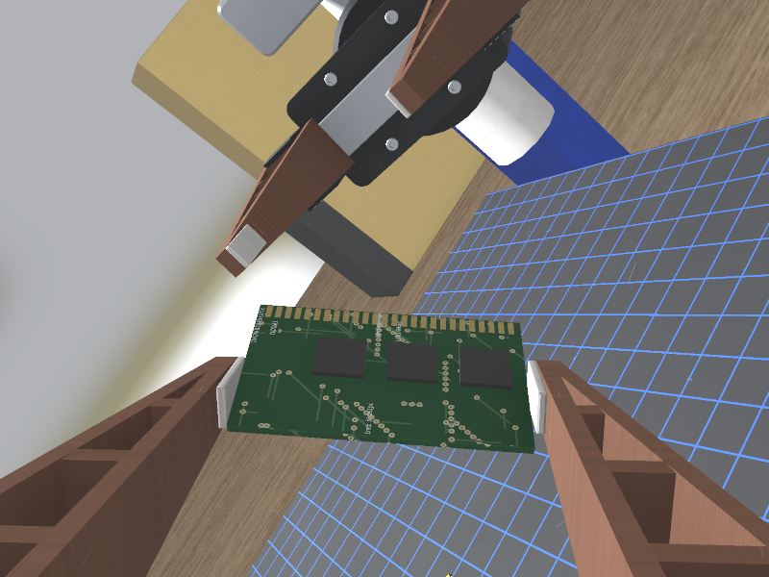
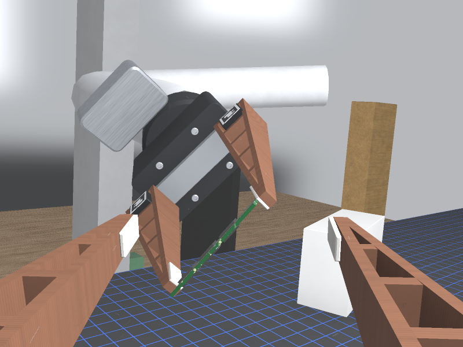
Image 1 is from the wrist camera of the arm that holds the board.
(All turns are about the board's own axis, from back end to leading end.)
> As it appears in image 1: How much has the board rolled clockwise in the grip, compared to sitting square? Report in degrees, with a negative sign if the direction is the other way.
5
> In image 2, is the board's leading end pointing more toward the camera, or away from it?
Toward
